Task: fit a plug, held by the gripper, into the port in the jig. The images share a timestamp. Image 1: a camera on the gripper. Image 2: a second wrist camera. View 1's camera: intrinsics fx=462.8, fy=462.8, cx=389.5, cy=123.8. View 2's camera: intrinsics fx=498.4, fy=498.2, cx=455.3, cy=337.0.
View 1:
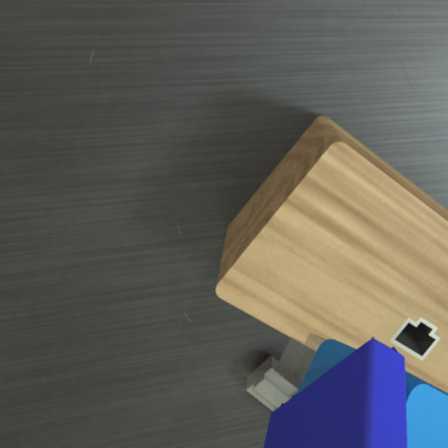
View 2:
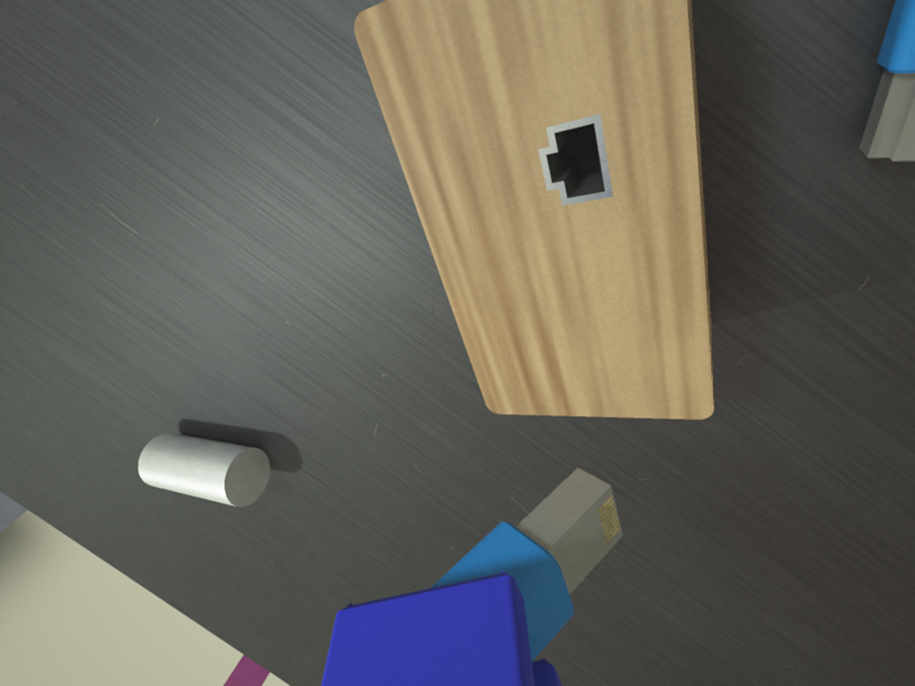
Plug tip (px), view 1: (306, 364)
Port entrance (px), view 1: (415, 339)
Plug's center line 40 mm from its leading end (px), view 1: (423, 435)
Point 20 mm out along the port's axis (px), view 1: (438, 387)
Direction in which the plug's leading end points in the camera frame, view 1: [-0.54, 0.19, 0.82]
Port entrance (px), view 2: (580, 162)
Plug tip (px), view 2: (601, 500)
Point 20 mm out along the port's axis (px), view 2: (555, 203)
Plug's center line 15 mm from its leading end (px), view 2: (538, 564)
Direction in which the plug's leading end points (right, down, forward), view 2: [0.75, -0.51, 0.43]
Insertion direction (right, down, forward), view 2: [0.36, -0.56, 0.74]
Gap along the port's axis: 0.0366 m
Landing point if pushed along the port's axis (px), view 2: (625, 365)
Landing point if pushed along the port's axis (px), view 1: (295, 272)

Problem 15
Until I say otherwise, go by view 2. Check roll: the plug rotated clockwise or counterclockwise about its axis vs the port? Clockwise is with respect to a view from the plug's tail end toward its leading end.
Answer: Counterclockwise

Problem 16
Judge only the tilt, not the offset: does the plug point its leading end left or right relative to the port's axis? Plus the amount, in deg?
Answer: Right, 27°

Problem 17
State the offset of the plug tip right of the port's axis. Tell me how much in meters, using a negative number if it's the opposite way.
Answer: 0.0193

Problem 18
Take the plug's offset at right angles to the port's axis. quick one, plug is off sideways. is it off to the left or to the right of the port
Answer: to the right

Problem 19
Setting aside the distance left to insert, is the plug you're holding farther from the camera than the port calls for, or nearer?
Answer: Farther

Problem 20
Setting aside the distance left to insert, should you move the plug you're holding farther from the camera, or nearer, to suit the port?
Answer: Nearer

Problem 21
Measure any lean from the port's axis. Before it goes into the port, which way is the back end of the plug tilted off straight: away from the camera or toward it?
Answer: The back end is tilted 12° away from the camera.

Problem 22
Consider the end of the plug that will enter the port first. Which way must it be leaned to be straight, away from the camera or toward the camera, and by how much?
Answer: Away from the camera, 12°
